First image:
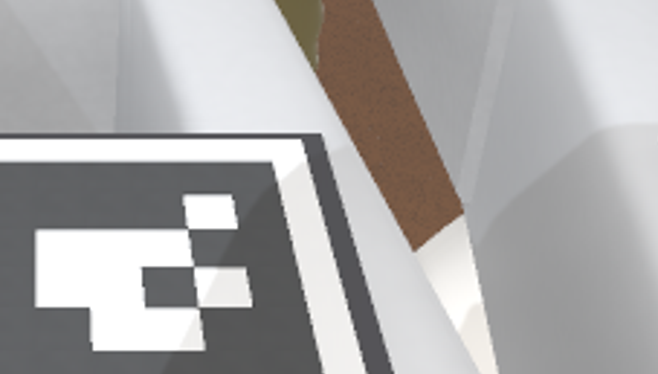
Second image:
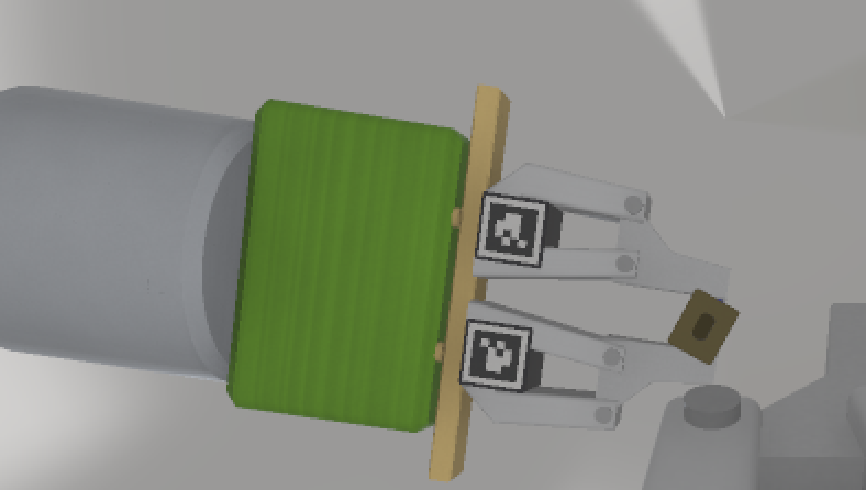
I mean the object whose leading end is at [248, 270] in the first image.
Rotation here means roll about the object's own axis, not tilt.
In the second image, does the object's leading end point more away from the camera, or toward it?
toward

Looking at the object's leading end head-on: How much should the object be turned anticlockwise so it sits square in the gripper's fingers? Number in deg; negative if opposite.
20.5
